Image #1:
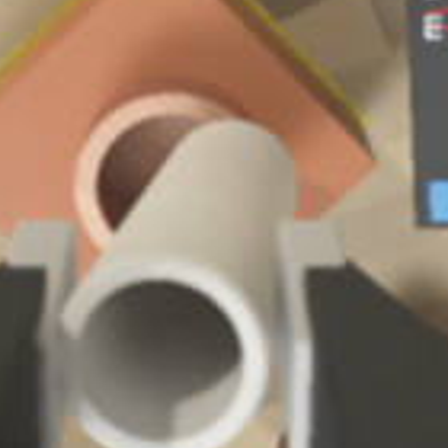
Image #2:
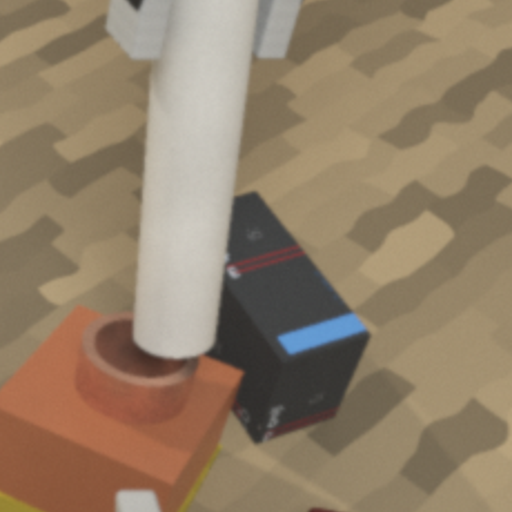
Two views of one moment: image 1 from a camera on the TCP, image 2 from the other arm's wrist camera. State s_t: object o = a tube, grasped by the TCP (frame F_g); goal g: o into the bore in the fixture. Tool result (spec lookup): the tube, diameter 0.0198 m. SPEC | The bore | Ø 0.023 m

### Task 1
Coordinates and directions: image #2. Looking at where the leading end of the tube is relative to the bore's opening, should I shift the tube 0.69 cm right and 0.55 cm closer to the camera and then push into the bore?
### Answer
No. That move goes the wrong way. Swing the tube's back end 9° right and 4° closer to the camera, pivoting on its tip. Shift the tube 0.69 cm left and 0.55 cm closer to the camera. Then slide it straight in.
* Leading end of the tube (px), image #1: (231, 186)
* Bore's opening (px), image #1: (171, 188)
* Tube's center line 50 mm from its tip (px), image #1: (201, 258)
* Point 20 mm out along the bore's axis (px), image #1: (170, 232)
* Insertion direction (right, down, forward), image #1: [0.00, -0.36, 0.93]
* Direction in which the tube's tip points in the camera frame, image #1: [0.09, -0.23, 0.97]
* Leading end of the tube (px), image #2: (173, 336)
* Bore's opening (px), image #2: (140, 347)
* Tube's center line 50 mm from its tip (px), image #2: (194, 128)
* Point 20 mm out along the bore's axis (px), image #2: (158, 276)
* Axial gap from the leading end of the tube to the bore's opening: 0.17 cm
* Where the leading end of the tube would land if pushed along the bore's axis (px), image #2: (172, 341)
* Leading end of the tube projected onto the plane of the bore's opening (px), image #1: (230, 182)
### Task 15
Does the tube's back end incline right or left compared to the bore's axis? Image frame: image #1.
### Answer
Left
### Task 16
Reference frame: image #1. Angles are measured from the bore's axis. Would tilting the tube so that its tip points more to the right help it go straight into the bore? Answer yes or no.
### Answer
no
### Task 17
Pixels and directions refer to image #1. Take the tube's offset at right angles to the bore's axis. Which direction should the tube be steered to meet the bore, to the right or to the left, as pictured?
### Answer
It should be steered to the left.
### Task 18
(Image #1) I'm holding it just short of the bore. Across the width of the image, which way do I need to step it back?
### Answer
To the left.
